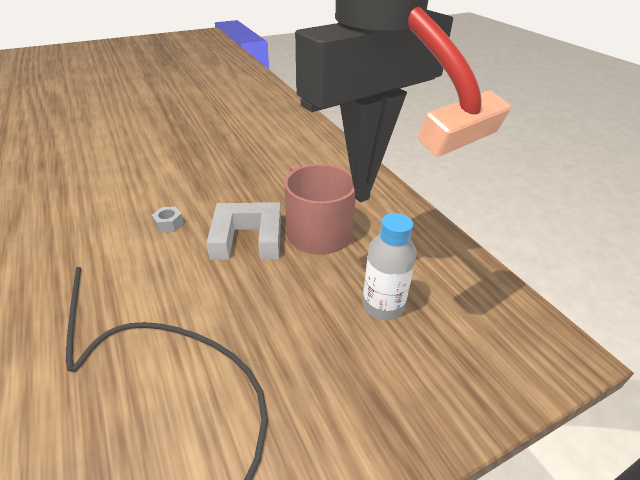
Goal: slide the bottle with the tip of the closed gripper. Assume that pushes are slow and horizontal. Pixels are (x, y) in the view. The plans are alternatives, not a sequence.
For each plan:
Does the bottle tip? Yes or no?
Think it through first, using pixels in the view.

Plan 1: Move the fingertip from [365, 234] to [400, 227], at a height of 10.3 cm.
Center of mass: [388, 271]
The push is 10.3 cm up, and the edge of the base is 2.3 cm past the center of mass.
Tipping takes table friction over about 0.2, and most tables have more.
Answer: Yes

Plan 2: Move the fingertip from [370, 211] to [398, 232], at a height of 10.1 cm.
Center of mass: [388, 271]
The push is 10.1 cm up, and the edge of the base is 2.3 cm past the center of mass.
Tipping takes table friction over about 0.2, and most tables have more.
Answer: Yes
